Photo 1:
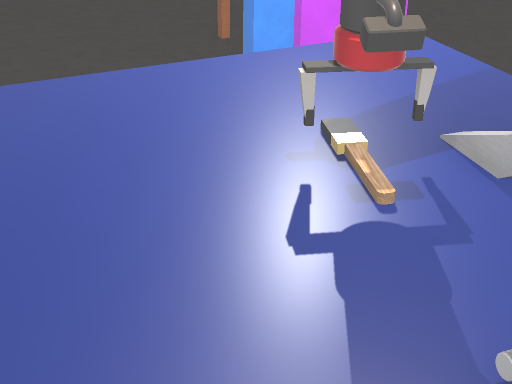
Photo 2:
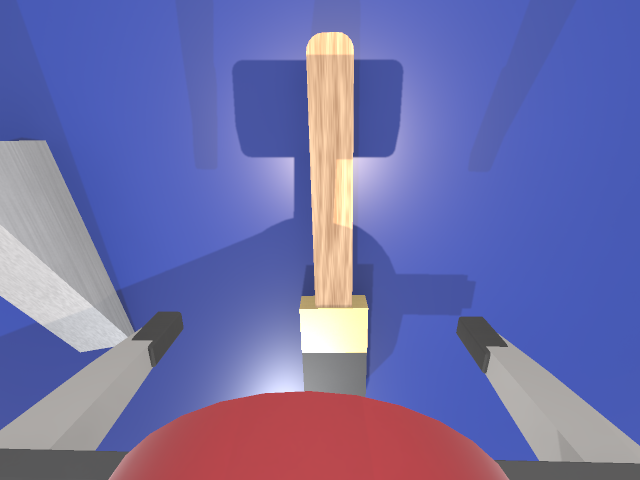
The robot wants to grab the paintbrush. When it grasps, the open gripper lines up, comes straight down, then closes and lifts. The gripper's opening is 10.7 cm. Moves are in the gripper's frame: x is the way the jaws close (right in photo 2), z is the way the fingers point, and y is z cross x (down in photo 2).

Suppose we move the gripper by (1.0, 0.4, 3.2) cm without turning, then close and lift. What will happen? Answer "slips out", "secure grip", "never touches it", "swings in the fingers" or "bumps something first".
secure grip

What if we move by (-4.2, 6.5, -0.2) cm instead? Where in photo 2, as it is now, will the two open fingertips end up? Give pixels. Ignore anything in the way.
(108, 443) and (343, 448)
